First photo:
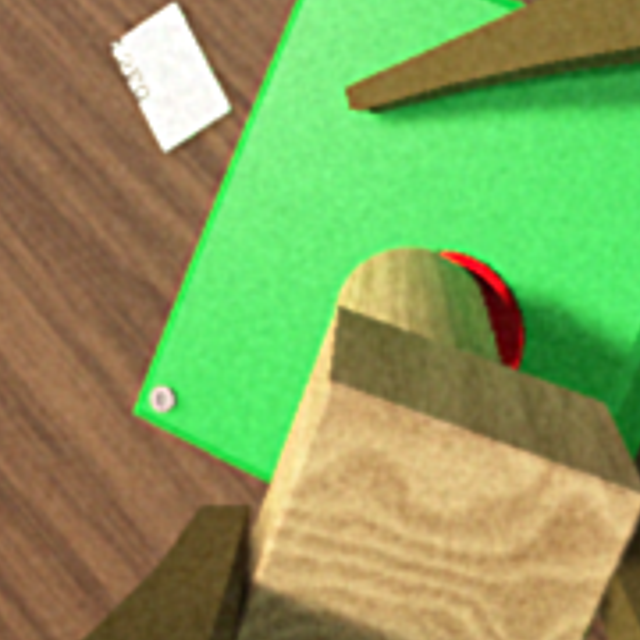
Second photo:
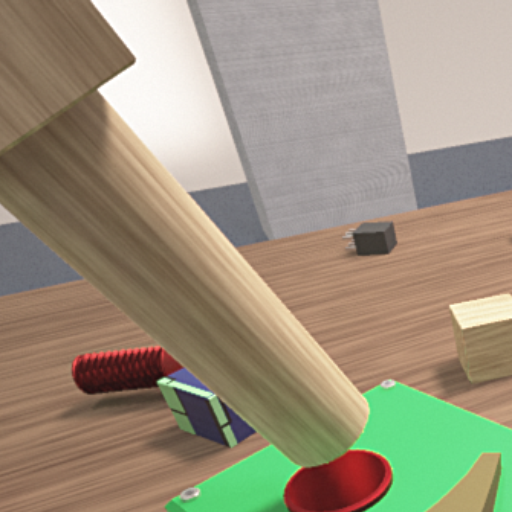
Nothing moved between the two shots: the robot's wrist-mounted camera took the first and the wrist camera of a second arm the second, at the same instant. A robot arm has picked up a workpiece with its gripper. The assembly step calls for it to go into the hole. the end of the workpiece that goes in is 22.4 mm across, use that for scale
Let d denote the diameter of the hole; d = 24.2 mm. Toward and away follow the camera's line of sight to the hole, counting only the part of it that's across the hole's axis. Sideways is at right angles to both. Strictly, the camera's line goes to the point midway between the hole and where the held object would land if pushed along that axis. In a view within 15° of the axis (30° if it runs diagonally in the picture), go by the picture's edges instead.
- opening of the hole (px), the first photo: (438, 336)
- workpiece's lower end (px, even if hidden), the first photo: (409, 318)
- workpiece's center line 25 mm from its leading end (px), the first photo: (412, 358)
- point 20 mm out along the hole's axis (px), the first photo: (399, 339)
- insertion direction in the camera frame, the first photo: [0.32, -0.10, 0.94]
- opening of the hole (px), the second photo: (337, 479)
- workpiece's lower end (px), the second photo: (332, 433)
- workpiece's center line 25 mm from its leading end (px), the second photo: (262, 362)
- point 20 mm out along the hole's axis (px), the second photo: (315, 414)
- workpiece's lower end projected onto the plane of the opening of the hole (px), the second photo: (348, 481)
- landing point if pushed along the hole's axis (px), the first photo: (438, 316)
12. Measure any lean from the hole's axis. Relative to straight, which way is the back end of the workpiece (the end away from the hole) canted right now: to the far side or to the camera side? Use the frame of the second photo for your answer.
Camera side
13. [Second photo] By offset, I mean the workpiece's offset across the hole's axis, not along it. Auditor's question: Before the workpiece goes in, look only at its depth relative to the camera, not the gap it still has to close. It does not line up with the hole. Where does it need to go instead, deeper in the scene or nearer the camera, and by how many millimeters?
Deeper in the scene, 2.0 mm
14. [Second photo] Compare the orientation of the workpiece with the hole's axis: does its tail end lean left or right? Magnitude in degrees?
21 deg left
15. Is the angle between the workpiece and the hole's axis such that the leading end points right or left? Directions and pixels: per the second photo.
right
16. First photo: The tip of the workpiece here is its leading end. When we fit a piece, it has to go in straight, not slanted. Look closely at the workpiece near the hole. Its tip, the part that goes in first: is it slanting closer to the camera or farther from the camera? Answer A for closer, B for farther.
B
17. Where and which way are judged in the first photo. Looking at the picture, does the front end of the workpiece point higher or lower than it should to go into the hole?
higher
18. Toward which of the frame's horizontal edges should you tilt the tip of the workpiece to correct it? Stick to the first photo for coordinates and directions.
Toward the bottom edge
